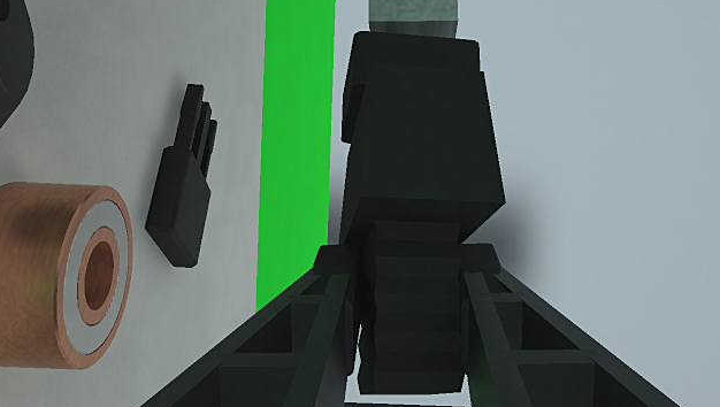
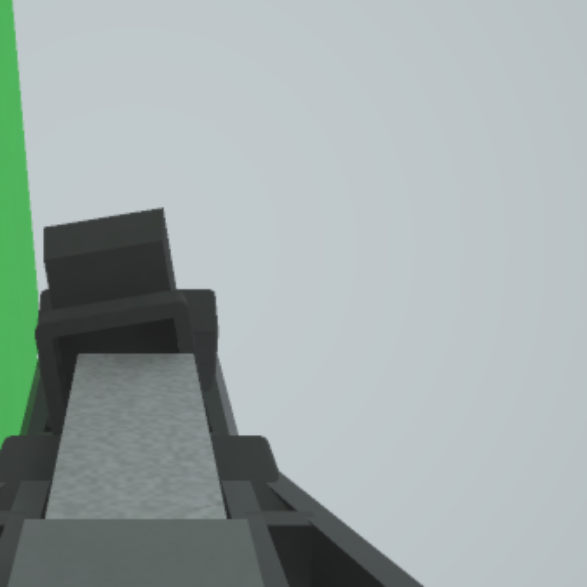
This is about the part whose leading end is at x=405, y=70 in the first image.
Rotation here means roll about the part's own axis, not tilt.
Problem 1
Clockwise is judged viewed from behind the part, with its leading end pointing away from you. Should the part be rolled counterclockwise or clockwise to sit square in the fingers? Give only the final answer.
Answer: counterclockwise
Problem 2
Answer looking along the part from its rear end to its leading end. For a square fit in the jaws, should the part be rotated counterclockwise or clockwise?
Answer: counterclockwise
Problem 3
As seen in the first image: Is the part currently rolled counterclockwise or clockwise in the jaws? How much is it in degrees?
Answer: 9° clockwise
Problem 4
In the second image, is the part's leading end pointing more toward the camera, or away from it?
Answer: toward
